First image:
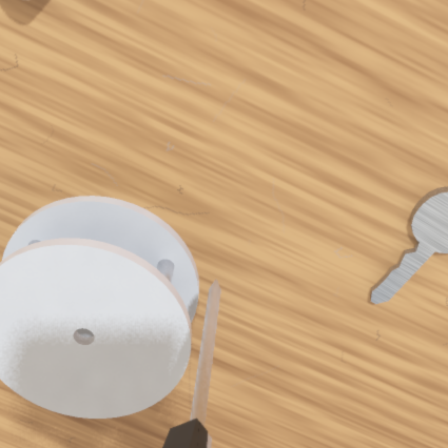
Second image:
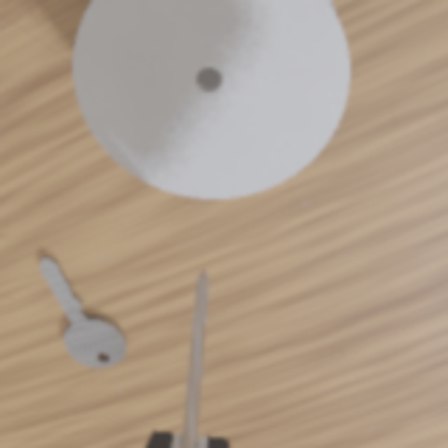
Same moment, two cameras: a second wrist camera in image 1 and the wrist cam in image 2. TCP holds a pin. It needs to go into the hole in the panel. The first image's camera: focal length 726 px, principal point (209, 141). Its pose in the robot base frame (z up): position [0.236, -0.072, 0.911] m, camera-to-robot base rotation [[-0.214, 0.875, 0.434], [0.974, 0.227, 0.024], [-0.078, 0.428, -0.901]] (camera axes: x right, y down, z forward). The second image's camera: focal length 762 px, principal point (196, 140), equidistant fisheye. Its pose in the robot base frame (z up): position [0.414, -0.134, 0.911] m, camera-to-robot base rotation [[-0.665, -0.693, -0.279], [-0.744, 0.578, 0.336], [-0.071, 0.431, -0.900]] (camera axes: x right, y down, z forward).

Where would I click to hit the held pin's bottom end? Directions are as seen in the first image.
(216, 279)
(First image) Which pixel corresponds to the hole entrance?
(83, 336)
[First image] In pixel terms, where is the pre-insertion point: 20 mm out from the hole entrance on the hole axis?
(64, 390)
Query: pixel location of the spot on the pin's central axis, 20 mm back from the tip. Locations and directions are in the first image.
(209, 332)
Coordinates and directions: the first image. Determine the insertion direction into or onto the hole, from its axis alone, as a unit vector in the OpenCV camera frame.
[0.08, -0.43, 0.90]
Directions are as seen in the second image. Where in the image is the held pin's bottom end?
(204, 268)
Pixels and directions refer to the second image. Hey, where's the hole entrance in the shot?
(209, 80)
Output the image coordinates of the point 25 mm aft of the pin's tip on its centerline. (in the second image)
(198, 338)
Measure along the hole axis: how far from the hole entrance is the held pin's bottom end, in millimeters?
6 mm
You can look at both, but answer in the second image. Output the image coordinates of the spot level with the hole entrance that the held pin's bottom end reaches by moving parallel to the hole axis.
(205, 253)
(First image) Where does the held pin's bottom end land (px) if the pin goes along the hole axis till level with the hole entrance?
(218, 264)
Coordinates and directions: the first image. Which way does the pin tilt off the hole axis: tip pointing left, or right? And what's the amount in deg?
1 degree right
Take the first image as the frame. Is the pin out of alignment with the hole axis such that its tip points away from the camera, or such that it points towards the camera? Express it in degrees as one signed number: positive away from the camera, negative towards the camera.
1
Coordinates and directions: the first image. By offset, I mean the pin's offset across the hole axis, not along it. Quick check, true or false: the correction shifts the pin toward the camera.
False
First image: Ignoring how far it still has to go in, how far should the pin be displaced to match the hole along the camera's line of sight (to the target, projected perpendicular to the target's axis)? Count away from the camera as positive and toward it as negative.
+33 mm
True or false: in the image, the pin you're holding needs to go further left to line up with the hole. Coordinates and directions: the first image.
True
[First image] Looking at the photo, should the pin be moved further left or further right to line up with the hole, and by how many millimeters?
Further left, 30 mm
